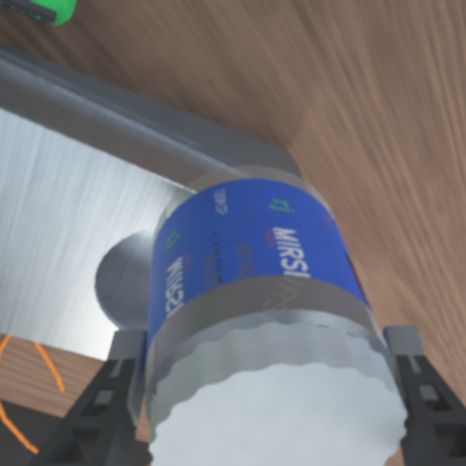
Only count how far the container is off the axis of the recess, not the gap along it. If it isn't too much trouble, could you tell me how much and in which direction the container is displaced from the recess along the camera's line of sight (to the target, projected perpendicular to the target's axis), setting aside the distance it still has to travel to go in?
35 mm toward the camera

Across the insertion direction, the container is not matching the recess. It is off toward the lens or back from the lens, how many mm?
Toward the lens, 35 mm.

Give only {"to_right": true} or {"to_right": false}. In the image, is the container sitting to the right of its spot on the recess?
{"to_right": true}

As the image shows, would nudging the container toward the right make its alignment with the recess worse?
Yes
